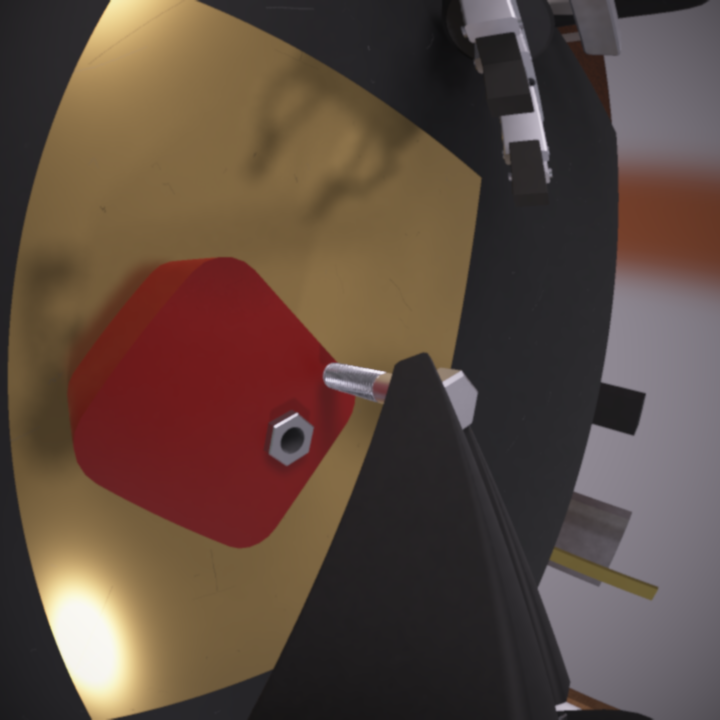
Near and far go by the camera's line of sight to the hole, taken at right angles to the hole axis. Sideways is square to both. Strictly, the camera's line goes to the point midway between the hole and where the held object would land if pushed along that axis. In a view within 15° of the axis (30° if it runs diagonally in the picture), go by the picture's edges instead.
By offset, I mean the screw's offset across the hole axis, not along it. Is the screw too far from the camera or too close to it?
Too far from the camera, by 2.8 mm.
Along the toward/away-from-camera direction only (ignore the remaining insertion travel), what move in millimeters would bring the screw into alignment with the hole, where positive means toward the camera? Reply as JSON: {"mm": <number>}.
{"mm": 2.8}
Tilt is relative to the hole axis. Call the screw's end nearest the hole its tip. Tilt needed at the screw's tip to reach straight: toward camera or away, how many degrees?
Toward, 12°
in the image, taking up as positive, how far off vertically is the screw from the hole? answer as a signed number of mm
+23.3 mm
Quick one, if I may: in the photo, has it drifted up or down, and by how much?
Up, 23.3 mm
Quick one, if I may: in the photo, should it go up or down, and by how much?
Down, 23.3 mm
